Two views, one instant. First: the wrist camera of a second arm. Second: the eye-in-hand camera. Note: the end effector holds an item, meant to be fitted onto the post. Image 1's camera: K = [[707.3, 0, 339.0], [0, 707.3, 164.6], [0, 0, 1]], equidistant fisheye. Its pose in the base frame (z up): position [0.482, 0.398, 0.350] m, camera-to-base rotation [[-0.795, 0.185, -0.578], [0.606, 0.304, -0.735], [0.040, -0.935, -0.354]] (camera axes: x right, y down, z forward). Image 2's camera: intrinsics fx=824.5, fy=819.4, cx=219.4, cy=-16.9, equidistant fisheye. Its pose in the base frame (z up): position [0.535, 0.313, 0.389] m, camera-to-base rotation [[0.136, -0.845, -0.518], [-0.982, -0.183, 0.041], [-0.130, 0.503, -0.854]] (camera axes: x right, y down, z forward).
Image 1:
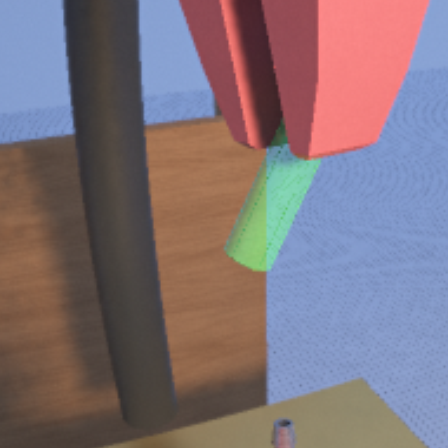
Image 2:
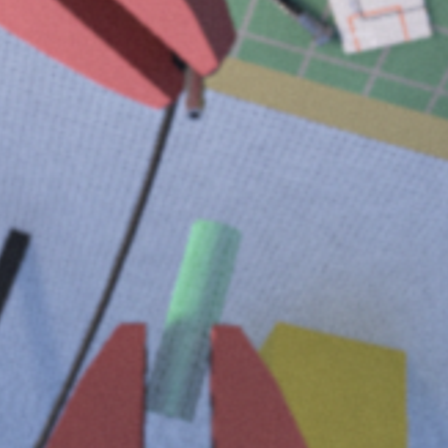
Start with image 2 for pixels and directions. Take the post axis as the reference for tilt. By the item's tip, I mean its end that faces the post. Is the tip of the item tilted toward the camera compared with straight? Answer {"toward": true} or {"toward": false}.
{"toward": true}

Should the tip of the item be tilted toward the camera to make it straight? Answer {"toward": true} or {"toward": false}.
{"toward": false}

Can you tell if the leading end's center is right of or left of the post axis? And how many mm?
Right, 4.3 mm

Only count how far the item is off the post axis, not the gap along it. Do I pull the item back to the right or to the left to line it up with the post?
left

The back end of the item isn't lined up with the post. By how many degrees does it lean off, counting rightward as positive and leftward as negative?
-15°

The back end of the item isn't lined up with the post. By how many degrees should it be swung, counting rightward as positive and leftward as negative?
+15°

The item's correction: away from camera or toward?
Away from the camera.
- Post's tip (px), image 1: (283, 423)
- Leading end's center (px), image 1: (246, 259)
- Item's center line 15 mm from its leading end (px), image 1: (285, 176)
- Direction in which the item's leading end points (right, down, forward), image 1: [-0.42, 0.90, 0.12]
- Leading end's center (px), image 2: (218, 227)
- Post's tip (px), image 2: (194, 115)
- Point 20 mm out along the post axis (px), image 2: (193, 194)
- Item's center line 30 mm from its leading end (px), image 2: (171, 399)
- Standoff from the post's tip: 30.1 mm
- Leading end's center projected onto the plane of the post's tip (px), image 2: (216, 103)
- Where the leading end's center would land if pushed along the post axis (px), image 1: (253, 420)

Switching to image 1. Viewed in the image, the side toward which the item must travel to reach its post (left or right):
Right

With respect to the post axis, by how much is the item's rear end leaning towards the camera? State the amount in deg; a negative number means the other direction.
-1

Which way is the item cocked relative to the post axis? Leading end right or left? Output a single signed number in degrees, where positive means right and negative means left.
-25
